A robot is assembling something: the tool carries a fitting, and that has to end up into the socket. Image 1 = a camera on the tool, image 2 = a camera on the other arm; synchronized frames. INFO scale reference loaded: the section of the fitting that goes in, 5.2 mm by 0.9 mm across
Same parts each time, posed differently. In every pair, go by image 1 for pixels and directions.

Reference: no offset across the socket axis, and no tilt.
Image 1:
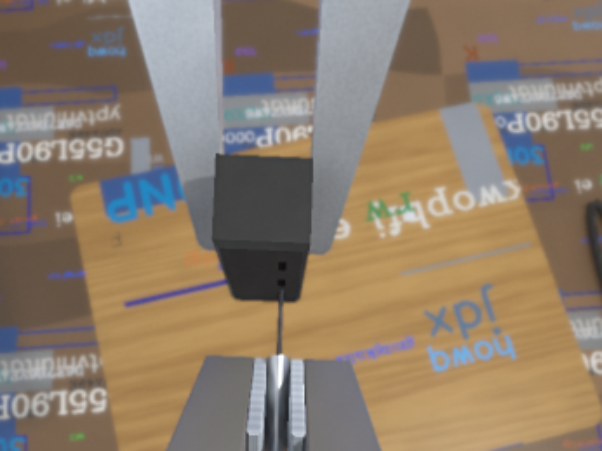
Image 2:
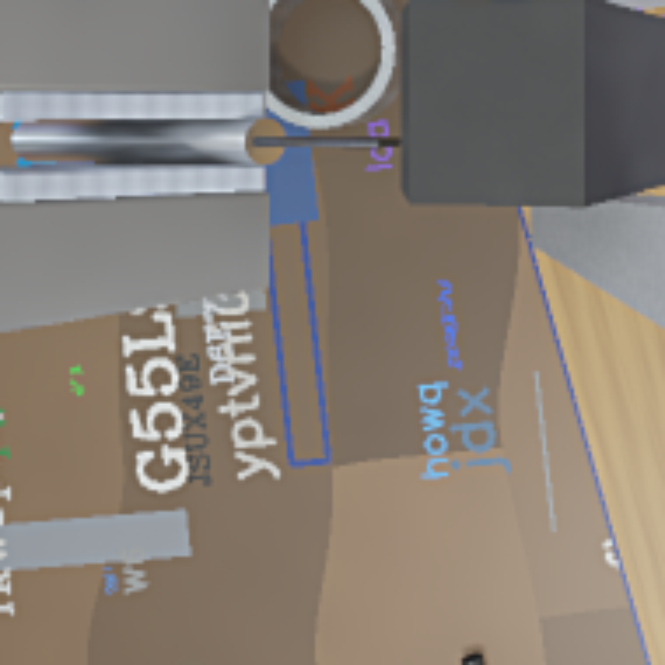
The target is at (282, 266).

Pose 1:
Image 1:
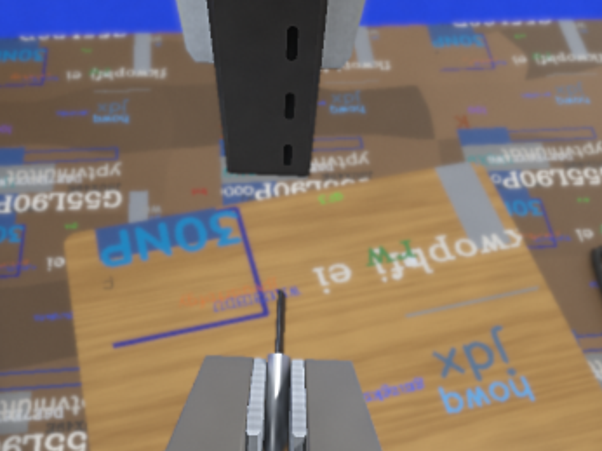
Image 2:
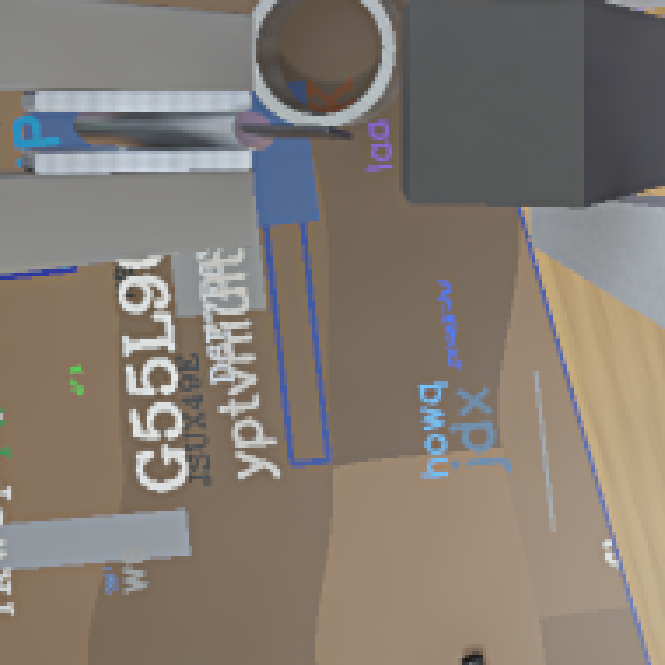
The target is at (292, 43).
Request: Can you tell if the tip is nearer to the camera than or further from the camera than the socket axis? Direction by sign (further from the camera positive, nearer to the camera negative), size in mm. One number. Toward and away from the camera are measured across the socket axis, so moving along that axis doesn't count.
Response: 31.8
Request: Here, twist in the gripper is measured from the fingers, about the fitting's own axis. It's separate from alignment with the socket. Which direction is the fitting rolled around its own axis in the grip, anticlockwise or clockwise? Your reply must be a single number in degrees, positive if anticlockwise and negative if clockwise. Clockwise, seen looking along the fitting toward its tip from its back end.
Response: 11
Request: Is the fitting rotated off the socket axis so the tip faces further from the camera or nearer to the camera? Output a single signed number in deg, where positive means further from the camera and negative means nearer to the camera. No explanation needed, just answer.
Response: -9
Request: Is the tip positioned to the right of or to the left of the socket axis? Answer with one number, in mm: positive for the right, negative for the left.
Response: -0.2
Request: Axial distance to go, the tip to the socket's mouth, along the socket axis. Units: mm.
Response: 24.5 mm

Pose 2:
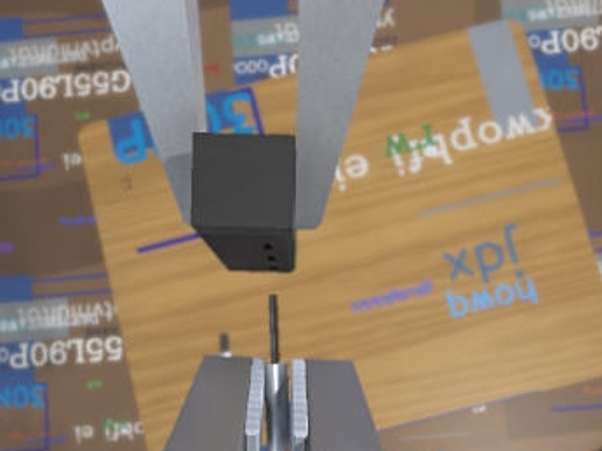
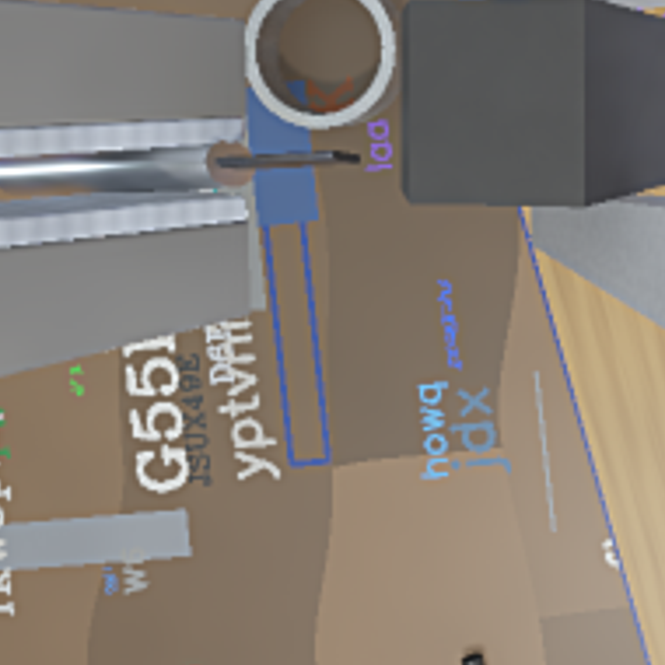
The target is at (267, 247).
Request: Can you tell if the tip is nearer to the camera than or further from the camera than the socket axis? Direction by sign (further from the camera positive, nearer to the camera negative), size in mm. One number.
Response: -1.2
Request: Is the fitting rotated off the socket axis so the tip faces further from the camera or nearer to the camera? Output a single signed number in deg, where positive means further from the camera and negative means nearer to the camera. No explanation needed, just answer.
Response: -5
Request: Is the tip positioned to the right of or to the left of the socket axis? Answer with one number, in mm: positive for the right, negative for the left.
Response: 1.2
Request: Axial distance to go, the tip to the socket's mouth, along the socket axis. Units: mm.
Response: 8.6 mm

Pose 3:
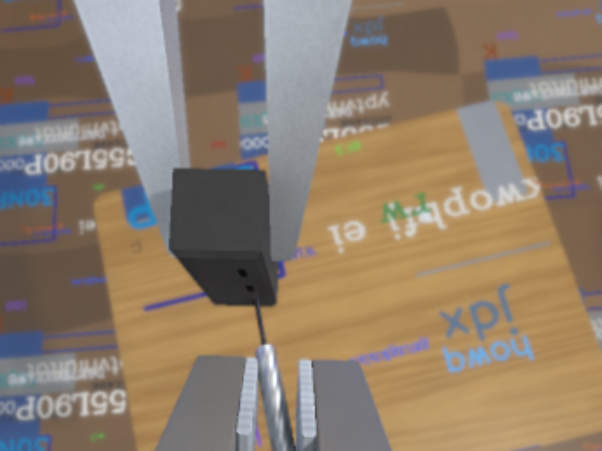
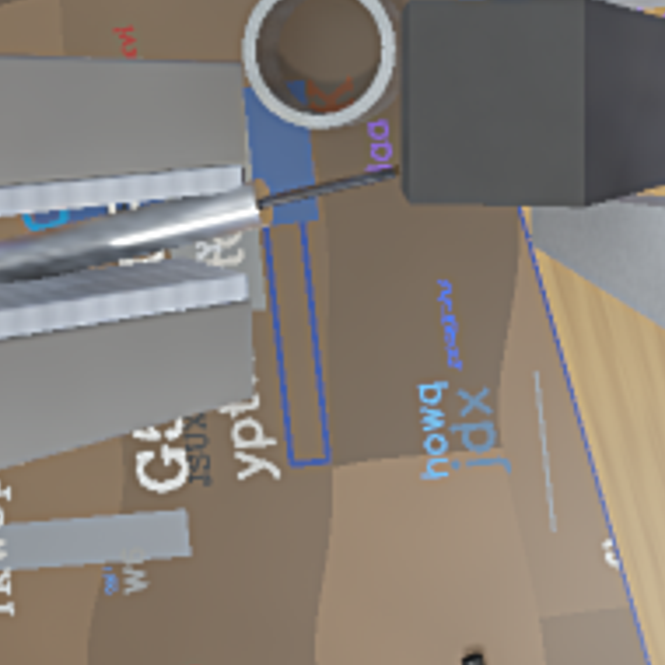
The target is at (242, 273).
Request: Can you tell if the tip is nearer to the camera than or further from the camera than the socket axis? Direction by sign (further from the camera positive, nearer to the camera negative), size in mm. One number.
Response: 0.6
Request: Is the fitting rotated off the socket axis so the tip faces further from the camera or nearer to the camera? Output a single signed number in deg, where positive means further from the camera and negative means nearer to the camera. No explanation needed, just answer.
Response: 19
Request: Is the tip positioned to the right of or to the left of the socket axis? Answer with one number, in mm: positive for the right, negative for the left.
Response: 2.7
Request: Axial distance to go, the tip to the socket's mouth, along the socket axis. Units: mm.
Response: 4.6 mm

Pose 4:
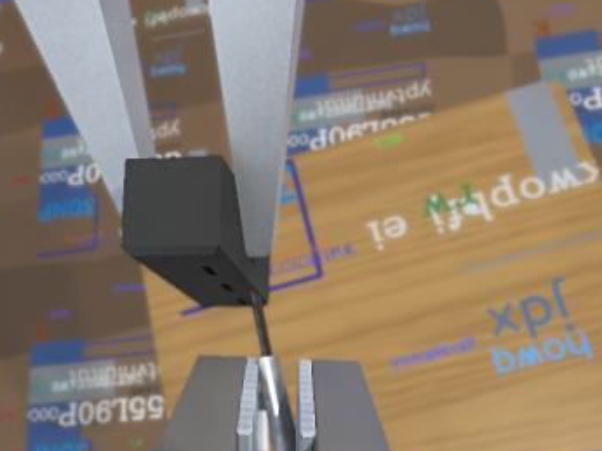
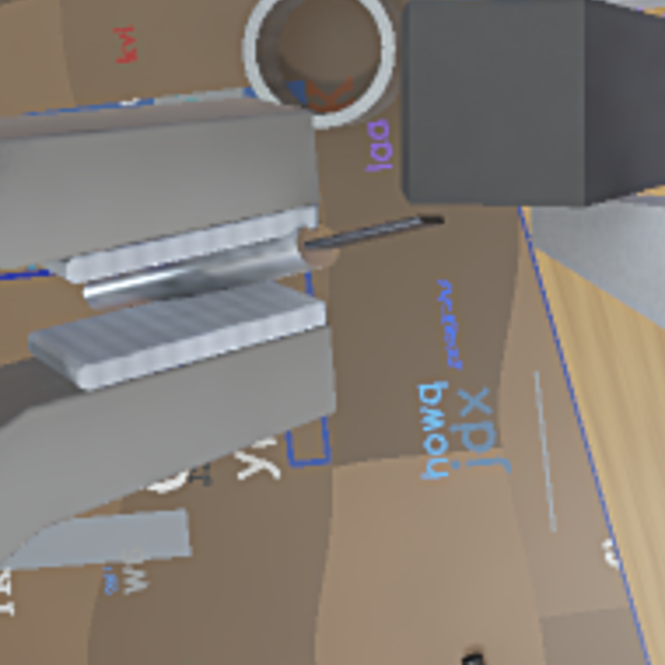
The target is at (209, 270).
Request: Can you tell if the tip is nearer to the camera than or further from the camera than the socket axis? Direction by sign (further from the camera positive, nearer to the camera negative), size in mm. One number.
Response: 3.3
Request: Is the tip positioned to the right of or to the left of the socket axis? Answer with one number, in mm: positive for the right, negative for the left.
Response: 8.5
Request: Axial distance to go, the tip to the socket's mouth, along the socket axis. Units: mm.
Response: 3.0 mm
